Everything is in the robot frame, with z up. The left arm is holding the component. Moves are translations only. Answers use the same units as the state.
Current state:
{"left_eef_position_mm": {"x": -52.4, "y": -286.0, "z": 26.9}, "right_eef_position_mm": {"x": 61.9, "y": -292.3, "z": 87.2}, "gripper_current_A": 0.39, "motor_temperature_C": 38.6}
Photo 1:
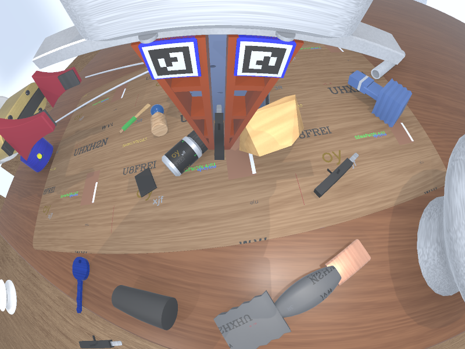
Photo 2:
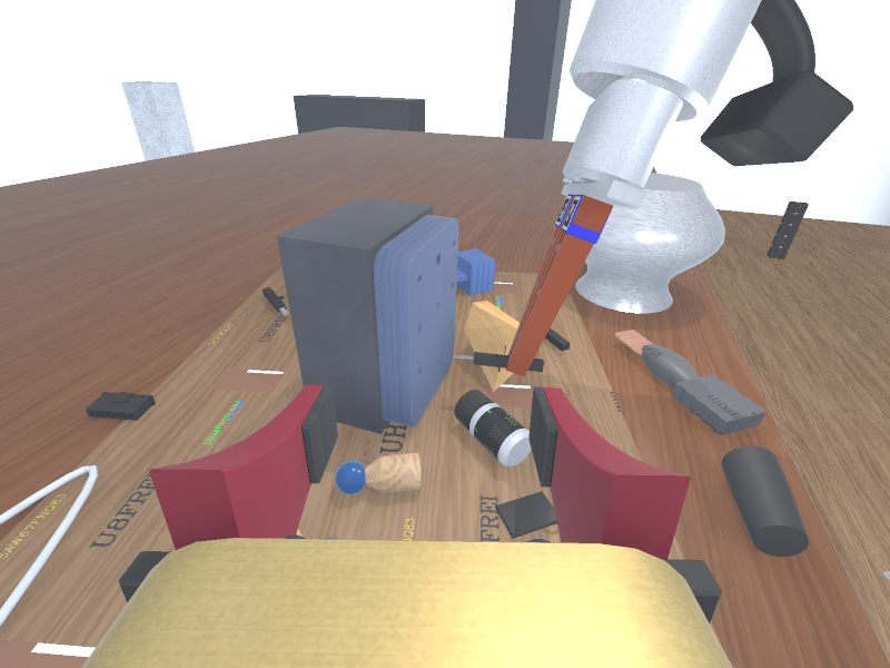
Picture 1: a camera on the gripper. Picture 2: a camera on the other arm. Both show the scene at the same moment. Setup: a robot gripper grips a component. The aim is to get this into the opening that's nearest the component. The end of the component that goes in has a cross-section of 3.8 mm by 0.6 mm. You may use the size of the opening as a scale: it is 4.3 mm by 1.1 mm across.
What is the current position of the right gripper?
{"x": 61.9, "y": -292.3, "z": 87.2}
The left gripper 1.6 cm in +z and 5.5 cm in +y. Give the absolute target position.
{"x": -52.4, "y": -231.0, "z": 42.9}
